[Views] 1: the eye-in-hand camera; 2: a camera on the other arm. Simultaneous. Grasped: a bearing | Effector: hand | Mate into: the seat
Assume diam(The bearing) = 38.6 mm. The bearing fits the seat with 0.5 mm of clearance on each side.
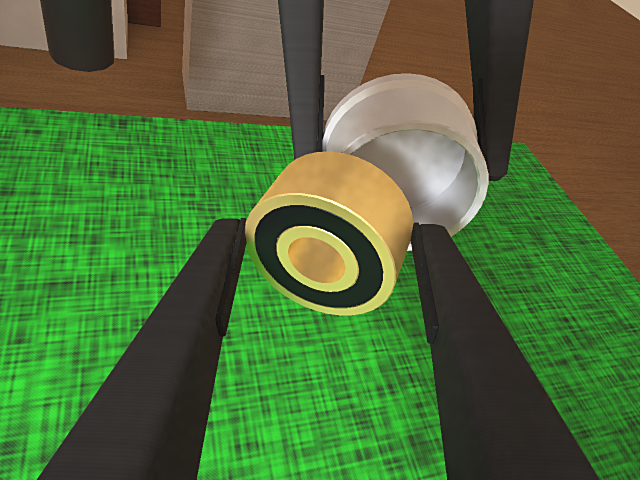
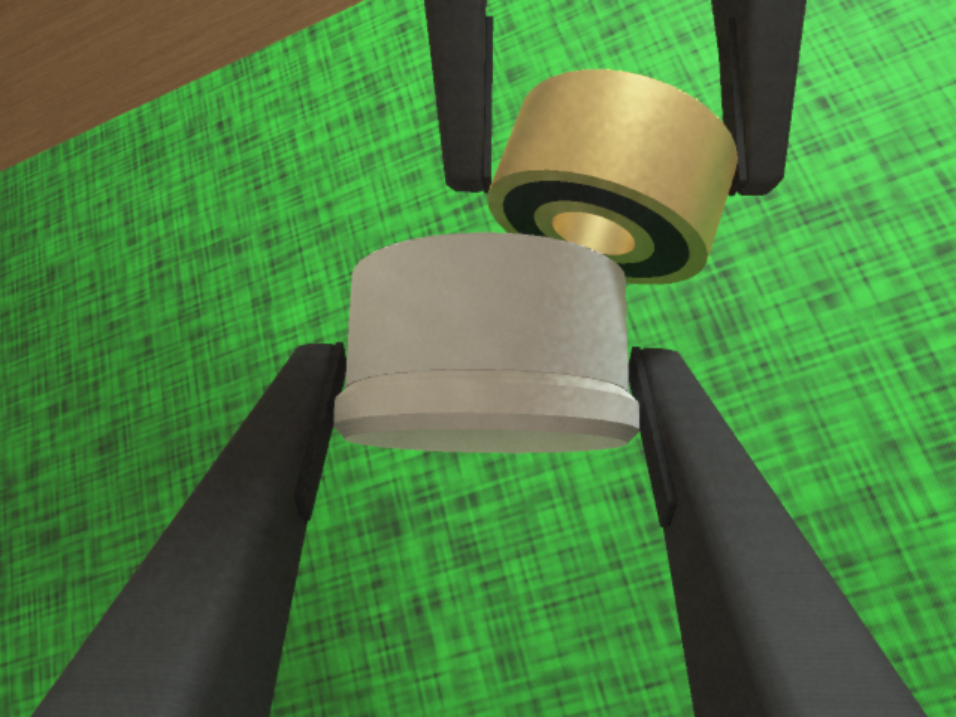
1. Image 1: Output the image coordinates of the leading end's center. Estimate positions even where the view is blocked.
(340,215)
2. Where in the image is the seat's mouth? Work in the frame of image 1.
(404,194)
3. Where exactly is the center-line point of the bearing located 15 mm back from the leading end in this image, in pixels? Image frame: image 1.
(320,252)
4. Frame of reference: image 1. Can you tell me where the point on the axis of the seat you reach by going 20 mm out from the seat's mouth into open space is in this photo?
(413,244)
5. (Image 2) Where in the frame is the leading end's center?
(592,234)
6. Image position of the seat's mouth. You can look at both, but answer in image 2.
(488,283)
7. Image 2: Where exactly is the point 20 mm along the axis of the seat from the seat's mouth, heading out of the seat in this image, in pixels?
(489,173)
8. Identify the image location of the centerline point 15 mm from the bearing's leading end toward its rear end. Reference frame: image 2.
(619,158)
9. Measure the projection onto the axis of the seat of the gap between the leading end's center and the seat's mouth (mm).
9 mm
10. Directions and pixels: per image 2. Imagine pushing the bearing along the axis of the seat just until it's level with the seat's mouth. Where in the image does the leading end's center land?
(593,286)
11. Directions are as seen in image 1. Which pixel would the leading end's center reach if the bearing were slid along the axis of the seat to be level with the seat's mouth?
(340,194)
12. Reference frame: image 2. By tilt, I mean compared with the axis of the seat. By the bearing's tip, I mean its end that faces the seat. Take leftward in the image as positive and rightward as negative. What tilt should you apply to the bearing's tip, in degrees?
-19°
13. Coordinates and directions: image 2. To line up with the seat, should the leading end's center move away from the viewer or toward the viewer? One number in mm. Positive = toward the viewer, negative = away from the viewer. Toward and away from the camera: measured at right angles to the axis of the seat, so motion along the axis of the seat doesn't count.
2
